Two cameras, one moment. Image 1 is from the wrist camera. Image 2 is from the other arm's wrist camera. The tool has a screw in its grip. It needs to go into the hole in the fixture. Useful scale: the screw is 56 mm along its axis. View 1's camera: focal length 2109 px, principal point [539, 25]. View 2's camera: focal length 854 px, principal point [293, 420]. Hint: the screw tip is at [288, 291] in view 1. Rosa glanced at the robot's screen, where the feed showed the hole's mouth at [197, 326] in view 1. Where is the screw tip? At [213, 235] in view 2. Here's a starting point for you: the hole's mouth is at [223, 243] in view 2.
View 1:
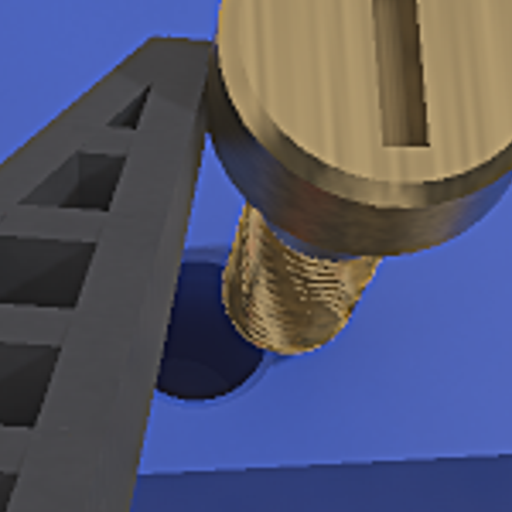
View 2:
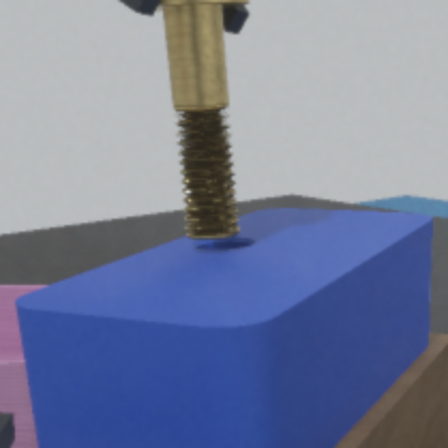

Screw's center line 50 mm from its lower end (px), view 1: [382, 69]
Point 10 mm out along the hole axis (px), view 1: [205, 290]
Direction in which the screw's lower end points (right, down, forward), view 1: [-0.23, 0.41, 0.88]
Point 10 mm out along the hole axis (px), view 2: [220, 197]
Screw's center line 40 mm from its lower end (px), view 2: [194, 32]
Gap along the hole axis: 3.2 mm
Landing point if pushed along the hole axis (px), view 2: [214, 250]
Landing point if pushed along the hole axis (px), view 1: [284, 303]
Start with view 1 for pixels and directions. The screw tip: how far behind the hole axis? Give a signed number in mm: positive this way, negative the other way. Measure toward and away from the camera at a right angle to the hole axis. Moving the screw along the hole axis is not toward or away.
4.1
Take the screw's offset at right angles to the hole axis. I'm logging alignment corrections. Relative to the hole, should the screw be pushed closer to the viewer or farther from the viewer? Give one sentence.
It should be pushed closer to the viewer.
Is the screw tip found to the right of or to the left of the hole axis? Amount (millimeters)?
Right, 6.9 mm
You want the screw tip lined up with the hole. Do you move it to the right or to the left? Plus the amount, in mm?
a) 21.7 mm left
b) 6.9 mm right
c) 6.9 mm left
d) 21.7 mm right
c
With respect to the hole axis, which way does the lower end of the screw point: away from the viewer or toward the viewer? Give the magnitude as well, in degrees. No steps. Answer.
Away, 1°
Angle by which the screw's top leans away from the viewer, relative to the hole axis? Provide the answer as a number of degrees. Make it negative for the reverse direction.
-1
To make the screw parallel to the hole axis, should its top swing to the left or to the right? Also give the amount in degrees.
Left, 1°
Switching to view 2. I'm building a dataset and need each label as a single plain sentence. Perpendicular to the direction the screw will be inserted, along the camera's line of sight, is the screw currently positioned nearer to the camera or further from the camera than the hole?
It is positioned nearer to the camera.
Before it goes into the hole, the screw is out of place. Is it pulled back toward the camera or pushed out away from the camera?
Pulled back
